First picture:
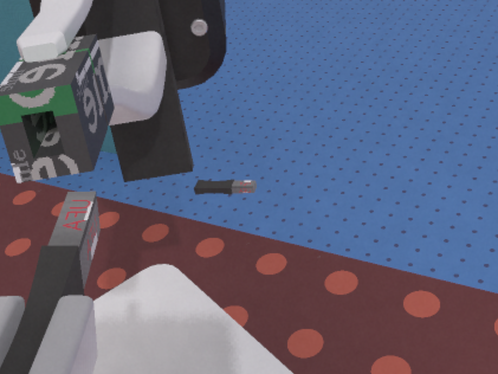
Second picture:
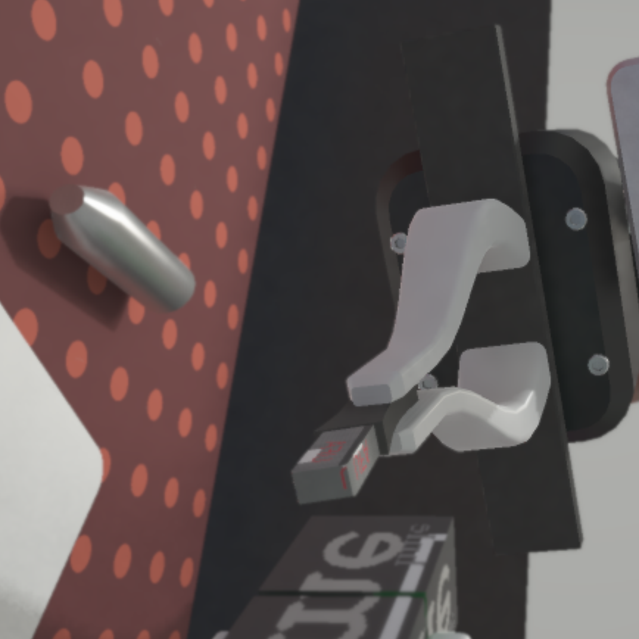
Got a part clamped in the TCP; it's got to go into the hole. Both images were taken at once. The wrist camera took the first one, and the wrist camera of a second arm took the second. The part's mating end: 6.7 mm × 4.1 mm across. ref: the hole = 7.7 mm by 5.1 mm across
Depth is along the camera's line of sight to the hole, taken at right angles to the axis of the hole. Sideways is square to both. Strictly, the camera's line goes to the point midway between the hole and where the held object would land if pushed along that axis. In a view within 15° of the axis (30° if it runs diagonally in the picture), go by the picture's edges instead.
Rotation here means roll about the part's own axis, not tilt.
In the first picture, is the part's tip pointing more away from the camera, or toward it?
Away
